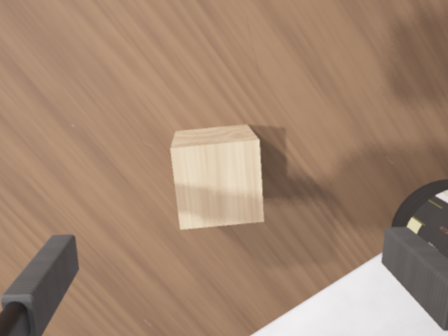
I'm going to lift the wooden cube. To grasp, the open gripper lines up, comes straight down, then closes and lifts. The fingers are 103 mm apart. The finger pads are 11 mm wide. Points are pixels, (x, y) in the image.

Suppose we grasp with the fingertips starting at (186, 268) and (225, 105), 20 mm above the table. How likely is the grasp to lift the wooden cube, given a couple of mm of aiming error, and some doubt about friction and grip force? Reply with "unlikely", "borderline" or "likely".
likely
